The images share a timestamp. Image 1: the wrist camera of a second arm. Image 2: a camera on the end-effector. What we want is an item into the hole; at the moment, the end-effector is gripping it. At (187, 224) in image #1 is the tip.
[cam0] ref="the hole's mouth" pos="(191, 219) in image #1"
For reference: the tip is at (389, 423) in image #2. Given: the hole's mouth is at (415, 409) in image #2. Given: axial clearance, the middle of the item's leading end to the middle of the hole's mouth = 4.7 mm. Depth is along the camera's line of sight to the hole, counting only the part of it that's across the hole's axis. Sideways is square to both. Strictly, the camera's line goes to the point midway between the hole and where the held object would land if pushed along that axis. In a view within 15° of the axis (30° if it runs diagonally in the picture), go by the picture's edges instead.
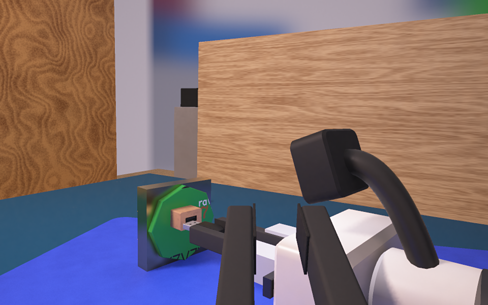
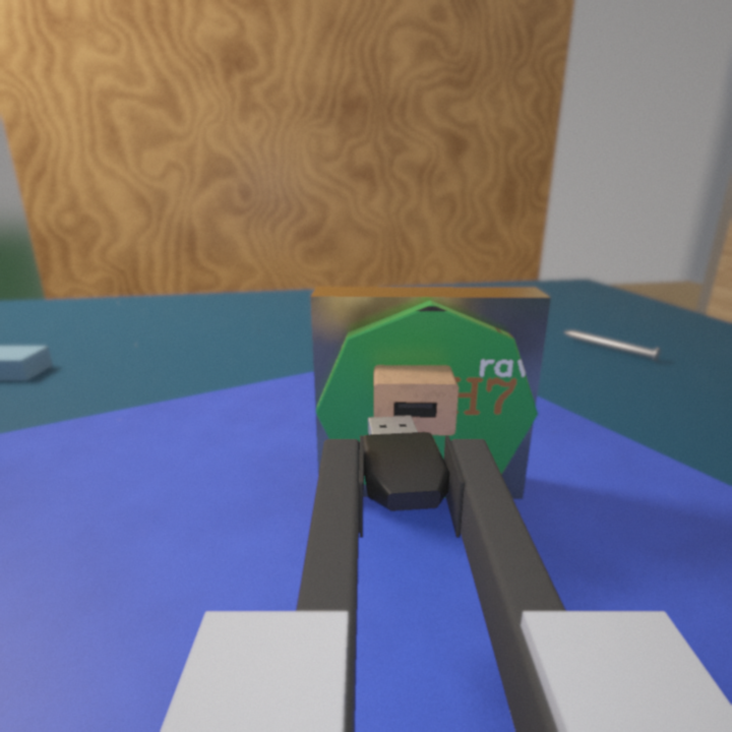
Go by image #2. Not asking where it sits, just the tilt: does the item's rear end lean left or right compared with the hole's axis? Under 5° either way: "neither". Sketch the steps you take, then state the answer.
Tip at (389, 423)
30 mm back along its center line: (409, 486)
If it were straight, that would be at (393, 487)
The difference has a component of 16.2 px right
At about 4.54 px/mm, that's 16.2 / 4.54 = 3.6 mm
Its rear end leans asin(3.6 / 30) = 7° that way, so its tip points left
=> right

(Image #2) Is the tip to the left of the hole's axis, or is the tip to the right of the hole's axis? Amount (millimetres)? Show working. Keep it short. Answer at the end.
Tip at (389, 423), hole at (415, 409)
Gap along the axis ≈ 4.7 mm
Pushed straight in, it lands at (389, 415)
Its miss has a component of 26.4 px left
Scale that way ≈ 3.5 px/mm
Offset = 26.4 / 3.5 = 7.5 mm
=> left, 7.5 mm

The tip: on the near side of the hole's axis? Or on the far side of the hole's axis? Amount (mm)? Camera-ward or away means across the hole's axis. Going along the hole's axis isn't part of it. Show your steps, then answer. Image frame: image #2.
Image #2: tip at (389, 423), hole at (415, 409)
Image #1: tip at (187, 224), hole at (191, 219)
Let g be the gap along the axis, d the offset away from image #2's camera, and s the offset to the right in image #2
s ≈ -7.6 mm
In image #2 it looks 2.7 mm out along the axis: 0.45 g + 0.89 d + 0.05 s = 2.7
In image #1 it looks -1.0 mm out along the axis: 0.67 g + 0.41 d + 0.62 s = -1.0
Solving: g = 5.0 mm, d = 1.0 mm
=> far side, 1.0 mm
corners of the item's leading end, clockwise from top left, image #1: (182, 223), (192, 220), (192, 225), (182, 229)
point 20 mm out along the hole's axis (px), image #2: (421, 445)
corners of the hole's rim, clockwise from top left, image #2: (393, 401), (437, 402), (436, 417), (393, 417)
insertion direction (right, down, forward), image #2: [0.02, -0.36, 0.93]
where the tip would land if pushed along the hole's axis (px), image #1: (184, 223)
